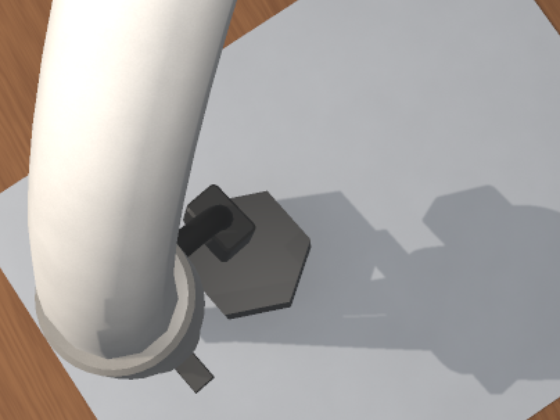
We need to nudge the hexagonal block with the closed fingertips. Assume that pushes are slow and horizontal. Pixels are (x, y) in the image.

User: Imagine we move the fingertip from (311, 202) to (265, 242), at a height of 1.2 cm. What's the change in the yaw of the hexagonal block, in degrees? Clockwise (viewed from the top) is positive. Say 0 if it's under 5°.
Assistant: 0
